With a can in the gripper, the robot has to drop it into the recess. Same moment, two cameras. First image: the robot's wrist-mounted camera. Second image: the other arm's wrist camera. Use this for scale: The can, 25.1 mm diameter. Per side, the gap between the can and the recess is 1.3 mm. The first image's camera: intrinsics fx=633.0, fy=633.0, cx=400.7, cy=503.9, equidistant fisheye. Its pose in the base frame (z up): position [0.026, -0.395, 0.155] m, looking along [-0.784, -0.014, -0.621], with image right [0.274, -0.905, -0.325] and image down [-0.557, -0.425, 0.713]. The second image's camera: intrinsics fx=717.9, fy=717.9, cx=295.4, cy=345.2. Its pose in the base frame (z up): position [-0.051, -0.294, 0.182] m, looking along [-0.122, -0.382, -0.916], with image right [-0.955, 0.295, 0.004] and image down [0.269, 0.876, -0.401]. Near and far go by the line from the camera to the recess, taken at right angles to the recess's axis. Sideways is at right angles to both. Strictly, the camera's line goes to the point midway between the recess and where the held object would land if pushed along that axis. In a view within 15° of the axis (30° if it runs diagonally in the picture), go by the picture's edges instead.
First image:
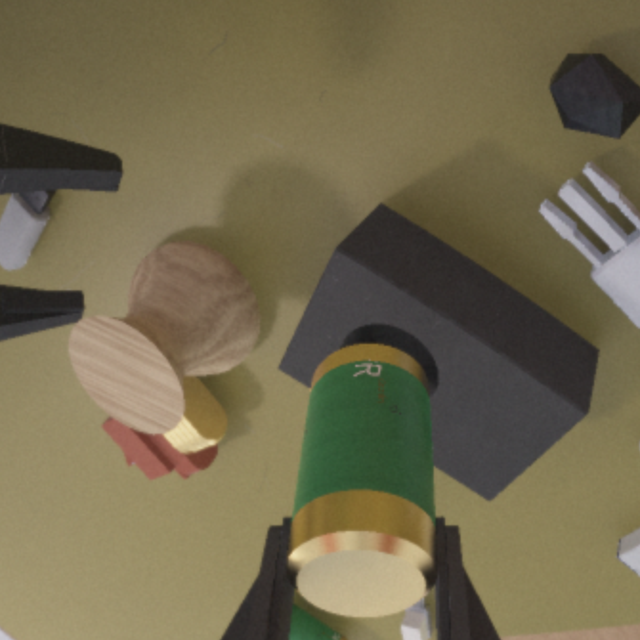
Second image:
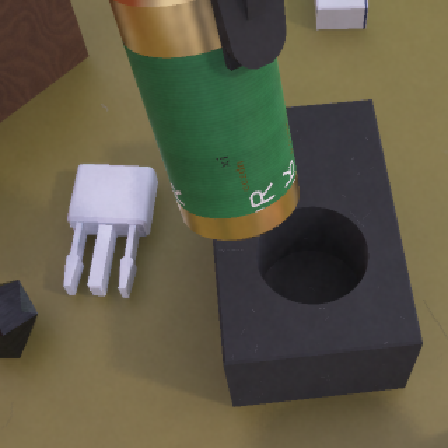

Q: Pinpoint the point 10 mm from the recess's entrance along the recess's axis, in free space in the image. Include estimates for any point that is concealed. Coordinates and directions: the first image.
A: (374, 391)
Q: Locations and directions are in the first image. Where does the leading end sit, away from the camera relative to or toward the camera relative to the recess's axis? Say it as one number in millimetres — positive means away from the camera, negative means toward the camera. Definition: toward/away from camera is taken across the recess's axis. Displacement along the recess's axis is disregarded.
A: -16
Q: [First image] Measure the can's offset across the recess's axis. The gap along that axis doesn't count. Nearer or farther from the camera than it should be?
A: nearer
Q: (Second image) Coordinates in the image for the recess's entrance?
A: (312, 254)
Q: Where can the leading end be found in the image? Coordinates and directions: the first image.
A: (370, 384)
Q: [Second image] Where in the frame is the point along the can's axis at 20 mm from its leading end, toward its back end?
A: (220, 123)
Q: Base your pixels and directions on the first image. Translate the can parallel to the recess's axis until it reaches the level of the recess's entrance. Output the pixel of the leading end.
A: (407, 324)
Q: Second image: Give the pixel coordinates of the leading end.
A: (242, 207)
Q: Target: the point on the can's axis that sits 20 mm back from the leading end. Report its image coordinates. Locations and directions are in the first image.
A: (367, 452)
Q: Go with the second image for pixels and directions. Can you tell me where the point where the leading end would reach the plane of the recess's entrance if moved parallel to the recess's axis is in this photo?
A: (248, 267)
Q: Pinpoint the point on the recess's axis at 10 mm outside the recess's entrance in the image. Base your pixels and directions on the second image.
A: (313, 231)
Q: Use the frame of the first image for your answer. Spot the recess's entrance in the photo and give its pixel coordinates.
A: (387, 369)
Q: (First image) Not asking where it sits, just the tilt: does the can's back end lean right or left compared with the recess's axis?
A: right
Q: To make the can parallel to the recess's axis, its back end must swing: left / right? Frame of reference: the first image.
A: left
